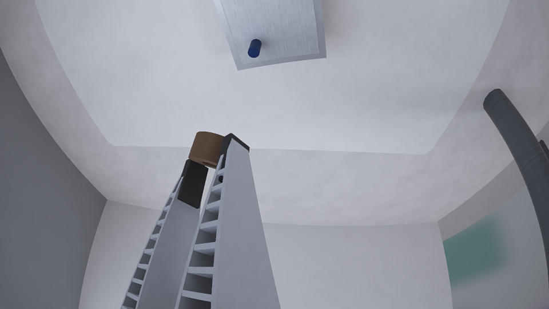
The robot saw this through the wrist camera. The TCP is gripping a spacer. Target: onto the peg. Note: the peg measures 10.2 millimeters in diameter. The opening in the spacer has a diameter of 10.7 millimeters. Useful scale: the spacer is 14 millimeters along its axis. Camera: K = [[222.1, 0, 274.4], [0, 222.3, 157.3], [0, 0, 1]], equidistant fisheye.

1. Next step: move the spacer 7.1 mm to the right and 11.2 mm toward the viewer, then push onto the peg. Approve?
No. Swing the spacer's tail end 4° to the right and 26° toward the viewer, pivoting on its leading end. Then make that move, and push it straight on.
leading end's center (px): (218, 140)
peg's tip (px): (253, 52)
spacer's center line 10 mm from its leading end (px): (213, 157)
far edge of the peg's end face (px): (252, 57)
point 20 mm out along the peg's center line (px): (250, 63)
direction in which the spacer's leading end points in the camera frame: [0.25, -0.94, 0.23]
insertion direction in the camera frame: [0.04, -0.79, 0.61]
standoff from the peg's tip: 93.7 mm
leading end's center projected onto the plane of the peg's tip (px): (242, 61)
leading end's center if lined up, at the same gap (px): (234, 130)
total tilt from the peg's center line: 26°
